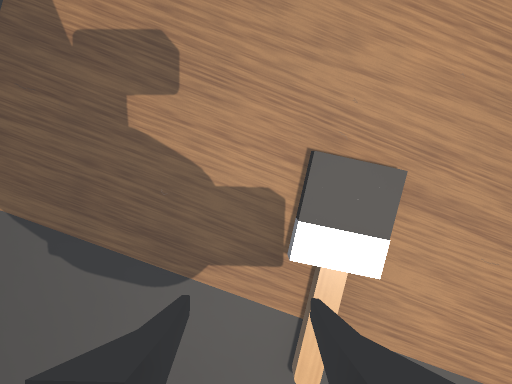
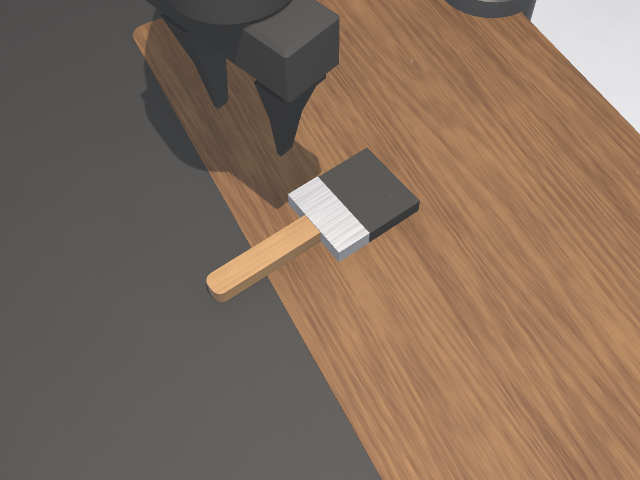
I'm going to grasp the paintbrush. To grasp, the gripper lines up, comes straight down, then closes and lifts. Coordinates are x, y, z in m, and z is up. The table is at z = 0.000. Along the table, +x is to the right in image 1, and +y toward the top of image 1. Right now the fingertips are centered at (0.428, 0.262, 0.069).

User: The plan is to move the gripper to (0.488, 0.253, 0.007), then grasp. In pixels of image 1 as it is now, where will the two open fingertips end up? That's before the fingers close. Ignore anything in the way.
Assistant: (300, 274) and (384, 277)

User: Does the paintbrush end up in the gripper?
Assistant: Yes

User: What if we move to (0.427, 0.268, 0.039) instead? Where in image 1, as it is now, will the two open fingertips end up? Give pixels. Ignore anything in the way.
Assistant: (198, 268) and (298, 270)

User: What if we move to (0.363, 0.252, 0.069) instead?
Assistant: (50, 325) and (170, 328)
